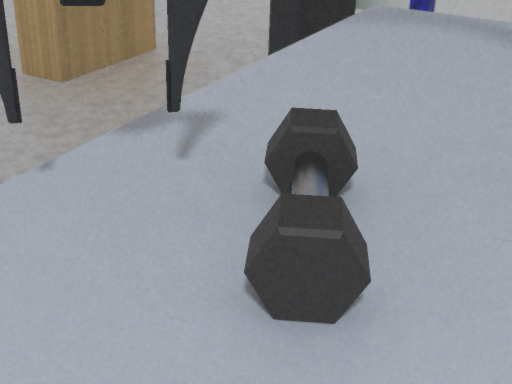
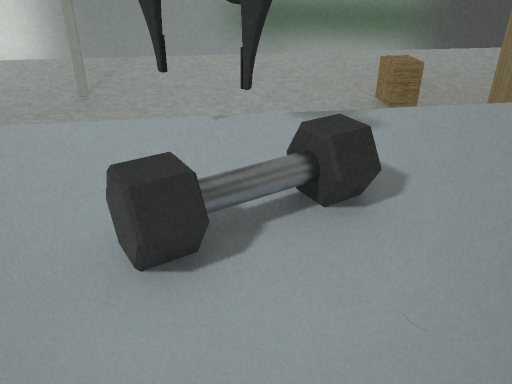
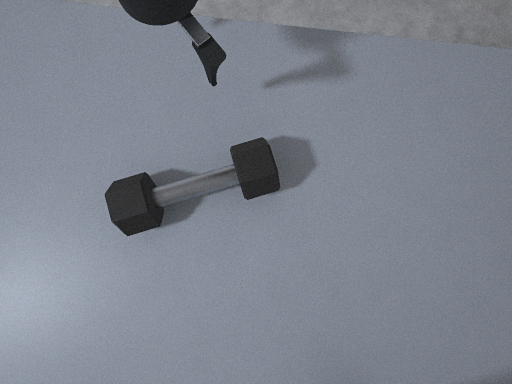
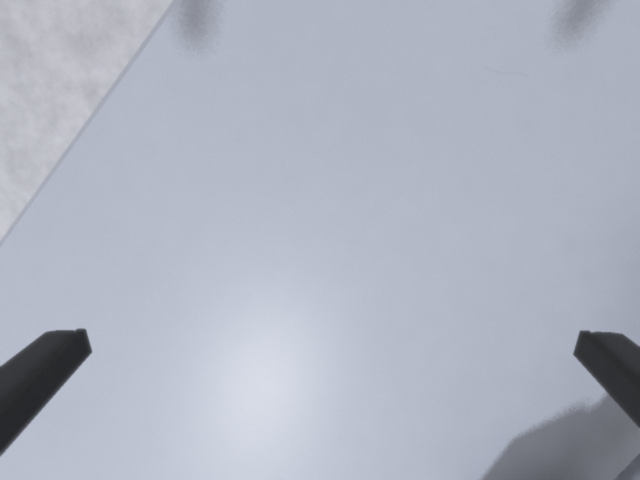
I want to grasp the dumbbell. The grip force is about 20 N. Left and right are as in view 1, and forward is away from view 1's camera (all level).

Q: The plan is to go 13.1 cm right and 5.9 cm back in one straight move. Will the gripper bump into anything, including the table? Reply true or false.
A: false
